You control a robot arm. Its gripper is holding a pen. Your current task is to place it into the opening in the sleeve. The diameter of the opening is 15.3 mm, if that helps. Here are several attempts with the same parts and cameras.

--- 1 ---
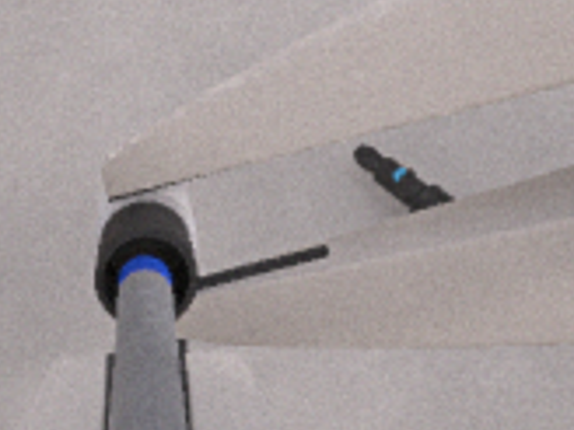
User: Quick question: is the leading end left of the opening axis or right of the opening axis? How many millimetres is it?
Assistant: 0 mm
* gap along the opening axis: 0 mm

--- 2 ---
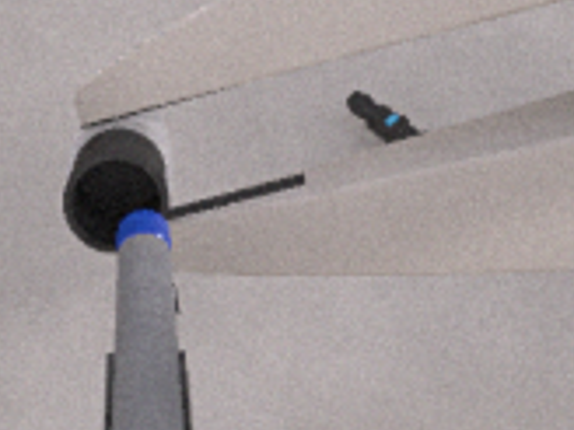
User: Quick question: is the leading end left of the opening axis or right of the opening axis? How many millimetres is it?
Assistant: 5 mm right
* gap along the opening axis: 1 mm

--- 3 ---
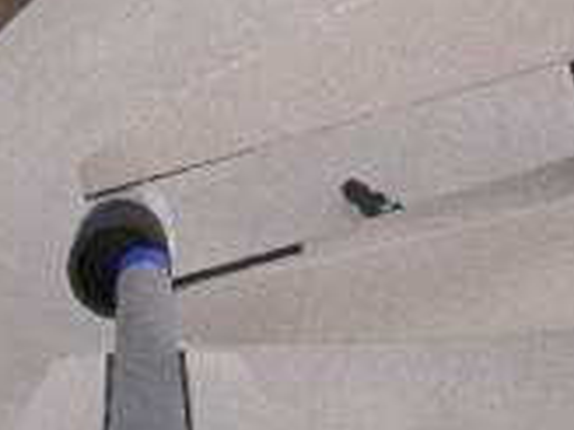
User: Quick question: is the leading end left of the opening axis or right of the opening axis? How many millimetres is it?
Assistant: 4 mm right
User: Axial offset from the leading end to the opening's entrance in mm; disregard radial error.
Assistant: Hard to tell from nearly end-on: probably 0 to 13 mm. A side view would help.

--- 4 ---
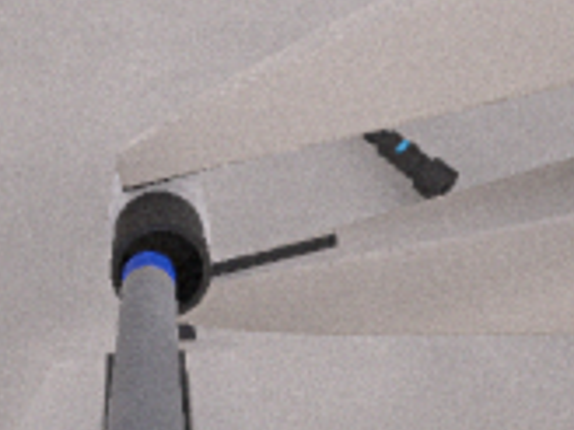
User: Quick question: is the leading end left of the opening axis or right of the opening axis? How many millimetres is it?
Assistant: 2 mm left
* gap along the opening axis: 4 mm

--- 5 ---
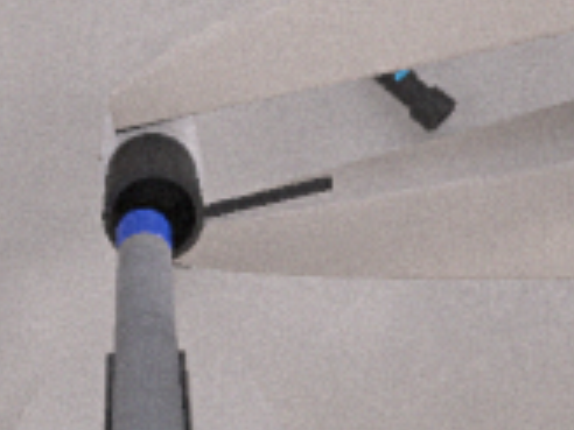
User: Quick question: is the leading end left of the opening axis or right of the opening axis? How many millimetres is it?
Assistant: 2 mm left
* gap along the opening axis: 6 mm

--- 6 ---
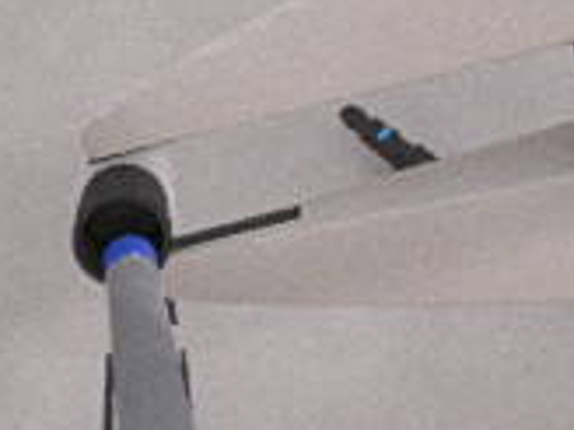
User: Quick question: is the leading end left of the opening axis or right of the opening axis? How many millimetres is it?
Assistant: 1 mm right
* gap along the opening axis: 7 mm

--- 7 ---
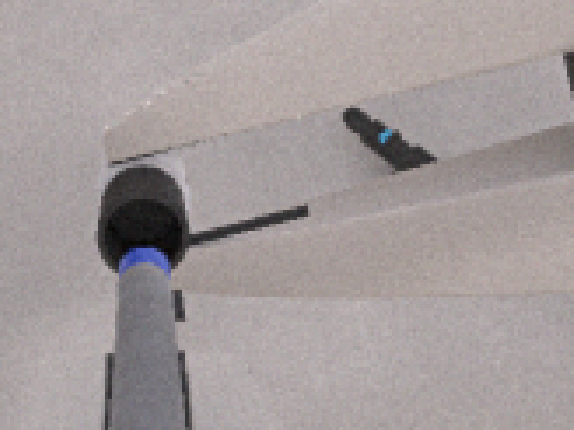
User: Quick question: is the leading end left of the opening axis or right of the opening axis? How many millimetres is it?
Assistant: 0 mm
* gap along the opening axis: 19 mm
